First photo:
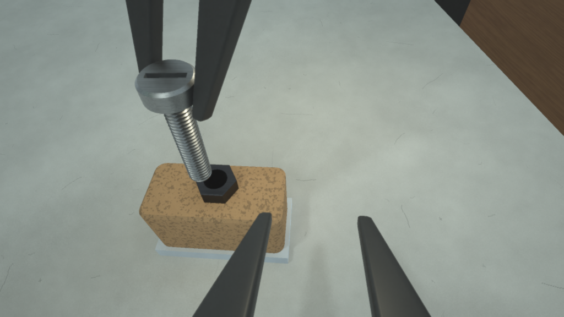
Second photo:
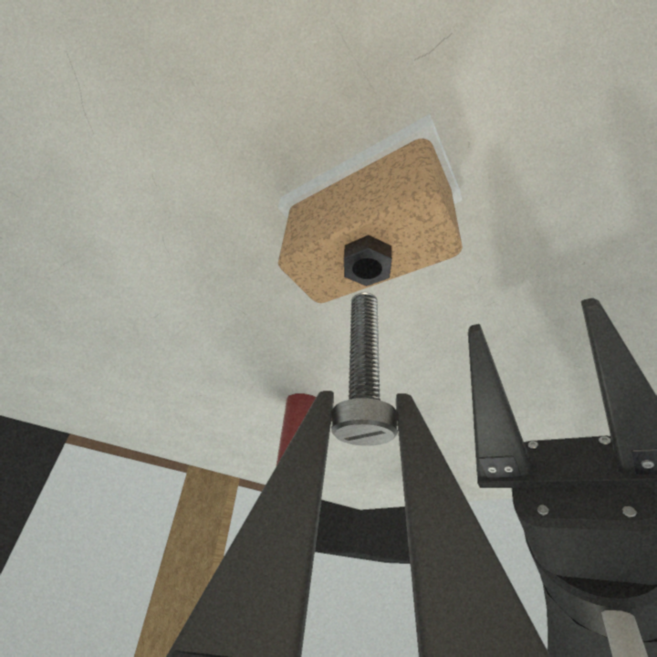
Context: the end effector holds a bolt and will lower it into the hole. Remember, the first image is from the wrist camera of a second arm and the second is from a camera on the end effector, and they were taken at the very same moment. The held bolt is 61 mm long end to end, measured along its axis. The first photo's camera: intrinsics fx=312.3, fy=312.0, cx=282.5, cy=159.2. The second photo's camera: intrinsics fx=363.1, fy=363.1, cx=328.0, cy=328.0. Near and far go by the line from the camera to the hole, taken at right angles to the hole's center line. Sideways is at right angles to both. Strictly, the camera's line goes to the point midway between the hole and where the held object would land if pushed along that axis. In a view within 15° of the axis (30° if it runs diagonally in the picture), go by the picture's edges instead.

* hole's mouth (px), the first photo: [215, 178]
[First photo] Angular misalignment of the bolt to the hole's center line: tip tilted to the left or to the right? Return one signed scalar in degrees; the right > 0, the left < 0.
-2
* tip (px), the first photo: [200, 173]
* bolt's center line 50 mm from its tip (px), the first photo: [174, 98]
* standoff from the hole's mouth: 13 mm
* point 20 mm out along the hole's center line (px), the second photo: [366, 303]
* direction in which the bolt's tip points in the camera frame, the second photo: [0.06, -0.80, 0.59]
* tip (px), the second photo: [364, 300]
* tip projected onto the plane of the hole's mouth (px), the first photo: [206, 186]
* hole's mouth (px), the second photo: [367, 269]
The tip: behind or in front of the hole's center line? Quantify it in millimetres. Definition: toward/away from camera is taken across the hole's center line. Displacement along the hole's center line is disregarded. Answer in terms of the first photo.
in front, 3 mm
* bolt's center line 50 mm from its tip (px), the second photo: [364, 405]
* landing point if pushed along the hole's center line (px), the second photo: [364, 279]
